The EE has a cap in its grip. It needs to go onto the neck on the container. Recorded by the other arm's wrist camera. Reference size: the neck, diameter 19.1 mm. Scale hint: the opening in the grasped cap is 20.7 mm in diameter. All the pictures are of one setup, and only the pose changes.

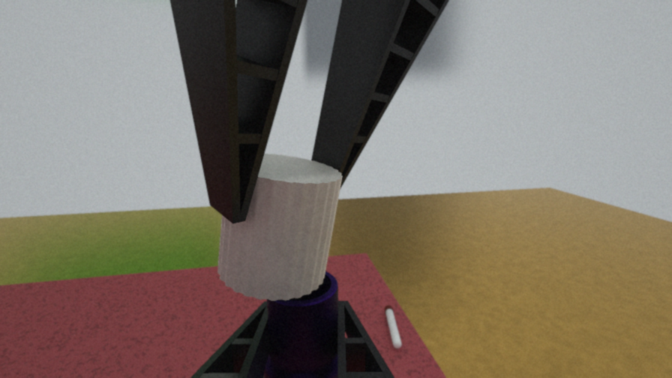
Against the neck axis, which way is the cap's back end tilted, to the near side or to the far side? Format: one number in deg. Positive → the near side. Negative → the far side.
3.0

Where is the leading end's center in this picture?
(273, 268)

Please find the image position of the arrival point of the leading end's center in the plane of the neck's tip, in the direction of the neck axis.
(274, 289)

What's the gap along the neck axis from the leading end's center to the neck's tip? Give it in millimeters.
6.0 mm

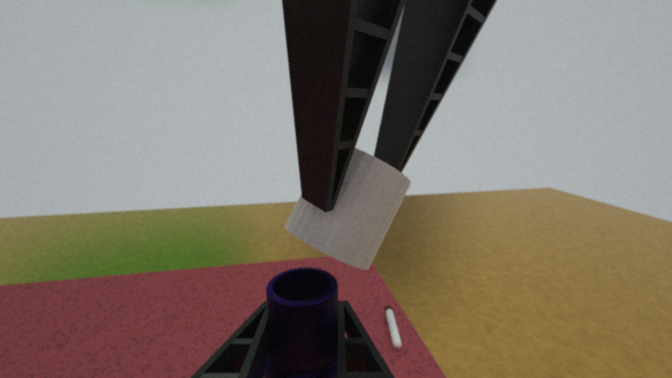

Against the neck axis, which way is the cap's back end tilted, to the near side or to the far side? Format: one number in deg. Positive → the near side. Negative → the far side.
-15.3

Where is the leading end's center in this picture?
(326, 247)

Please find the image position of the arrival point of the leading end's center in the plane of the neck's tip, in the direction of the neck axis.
(326, 269)

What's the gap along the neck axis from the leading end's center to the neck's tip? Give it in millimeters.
7.2 mm

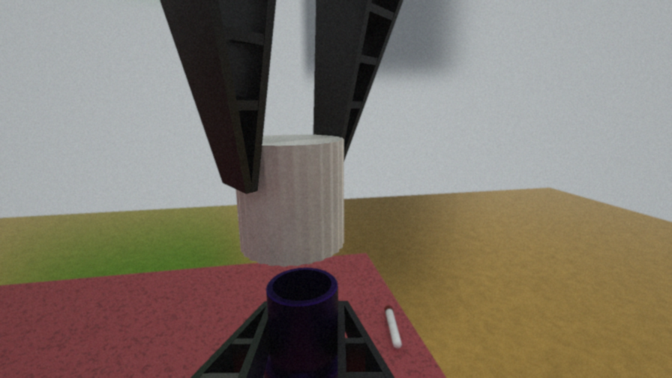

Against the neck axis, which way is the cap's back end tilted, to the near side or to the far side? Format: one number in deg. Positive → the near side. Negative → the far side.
0.0

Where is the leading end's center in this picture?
(293, 242)

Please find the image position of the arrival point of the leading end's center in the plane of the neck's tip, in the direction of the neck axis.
(294, 281)

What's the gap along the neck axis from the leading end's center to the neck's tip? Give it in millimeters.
11.5 mm

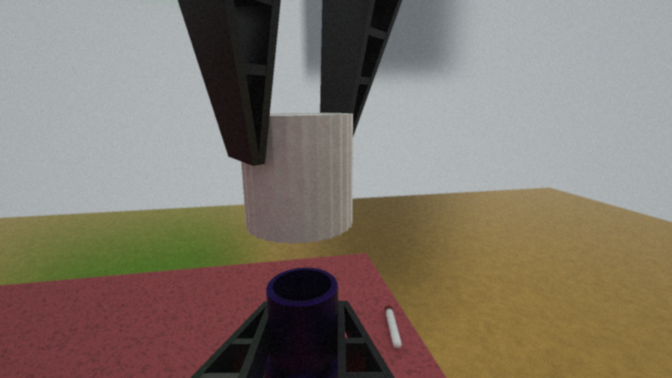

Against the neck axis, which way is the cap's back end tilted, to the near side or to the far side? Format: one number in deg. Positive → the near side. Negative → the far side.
0.0

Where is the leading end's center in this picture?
(300, 222)

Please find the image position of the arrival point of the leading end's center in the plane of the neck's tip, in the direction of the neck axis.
(302, 283)

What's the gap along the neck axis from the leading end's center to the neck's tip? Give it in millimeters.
17.5 mm

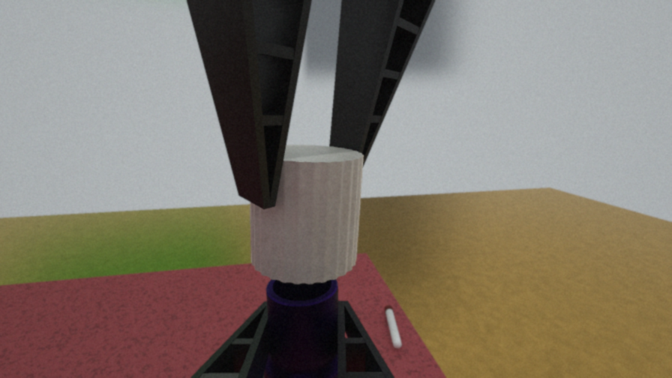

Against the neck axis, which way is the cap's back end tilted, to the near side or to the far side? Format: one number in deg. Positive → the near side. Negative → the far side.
0.8

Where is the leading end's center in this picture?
(304, 256)

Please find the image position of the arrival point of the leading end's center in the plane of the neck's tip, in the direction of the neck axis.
(305, 287)

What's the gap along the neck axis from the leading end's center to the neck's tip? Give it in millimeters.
8.8 mm
